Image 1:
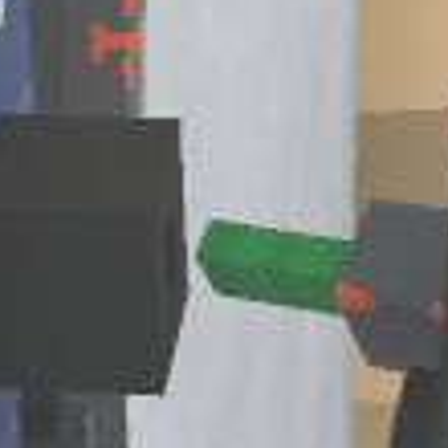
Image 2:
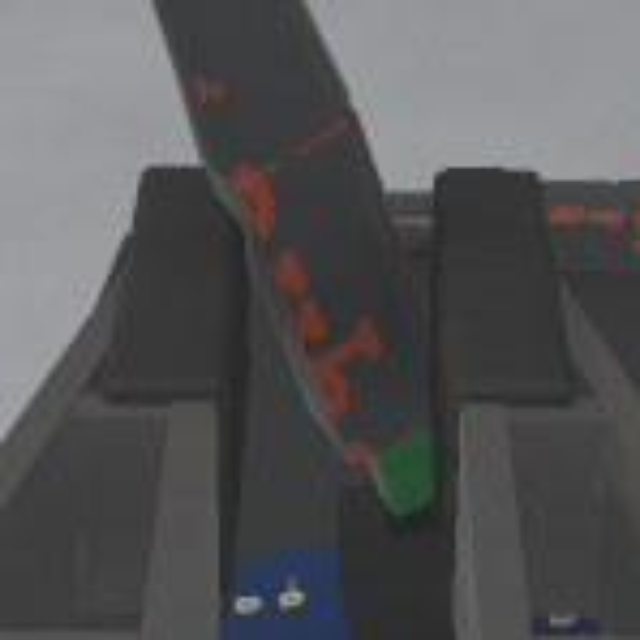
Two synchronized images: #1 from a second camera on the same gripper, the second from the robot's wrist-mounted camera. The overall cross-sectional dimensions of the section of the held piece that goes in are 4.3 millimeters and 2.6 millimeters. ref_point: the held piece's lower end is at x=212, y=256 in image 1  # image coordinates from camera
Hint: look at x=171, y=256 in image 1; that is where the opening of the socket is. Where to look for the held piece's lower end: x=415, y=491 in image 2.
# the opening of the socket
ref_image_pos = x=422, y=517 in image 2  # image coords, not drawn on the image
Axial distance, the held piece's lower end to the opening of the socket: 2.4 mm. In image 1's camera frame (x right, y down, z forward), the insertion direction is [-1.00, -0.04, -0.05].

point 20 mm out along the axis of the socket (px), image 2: x=377, y=274
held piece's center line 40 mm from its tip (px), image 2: x=261, y=92
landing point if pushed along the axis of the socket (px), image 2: x=420, y=519
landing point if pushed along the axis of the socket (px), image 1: x=171, y=255
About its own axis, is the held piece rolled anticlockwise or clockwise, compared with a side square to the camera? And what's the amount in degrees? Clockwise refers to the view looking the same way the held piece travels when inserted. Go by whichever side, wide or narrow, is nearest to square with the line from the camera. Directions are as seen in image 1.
clockwise, 29°
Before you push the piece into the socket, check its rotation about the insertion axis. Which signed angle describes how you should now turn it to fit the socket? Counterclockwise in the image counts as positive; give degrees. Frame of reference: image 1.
-26°
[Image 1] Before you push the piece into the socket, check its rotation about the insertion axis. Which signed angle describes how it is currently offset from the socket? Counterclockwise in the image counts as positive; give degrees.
+26°
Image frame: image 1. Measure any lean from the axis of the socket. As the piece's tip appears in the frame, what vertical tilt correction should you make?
Tip tilted down
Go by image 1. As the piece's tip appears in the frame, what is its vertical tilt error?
Tip tilted up
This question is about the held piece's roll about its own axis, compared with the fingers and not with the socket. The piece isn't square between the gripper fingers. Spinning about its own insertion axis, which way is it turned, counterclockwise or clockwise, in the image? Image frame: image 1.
counterclockwise
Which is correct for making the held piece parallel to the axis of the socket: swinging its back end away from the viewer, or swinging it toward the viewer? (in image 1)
away
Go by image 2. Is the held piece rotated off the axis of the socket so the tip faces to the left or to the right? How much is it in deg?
right, 6°
